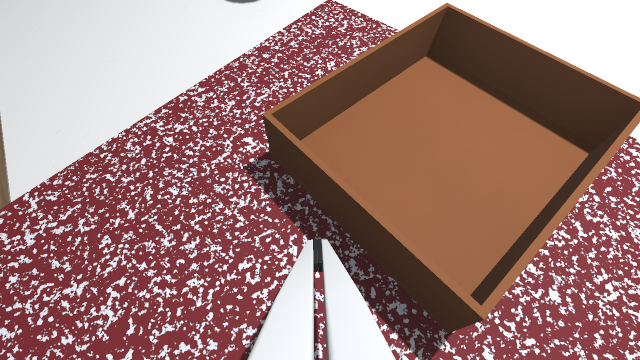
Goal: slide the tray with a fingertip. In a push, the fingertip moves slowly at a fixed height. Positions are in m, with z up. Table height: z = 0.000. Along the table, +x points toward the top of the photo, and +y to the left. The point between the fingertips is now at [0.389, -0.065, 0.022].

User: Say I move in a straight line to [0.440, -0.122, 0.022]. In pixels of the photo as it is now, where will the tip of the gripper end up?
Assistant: [404, 168]

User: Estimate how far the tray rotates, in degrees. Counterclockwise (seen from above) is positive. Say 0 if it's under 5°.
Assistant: 0

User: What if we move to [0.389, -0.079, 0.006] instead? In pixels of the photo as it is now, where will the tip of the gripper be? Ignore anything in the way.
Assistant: [340, 252]
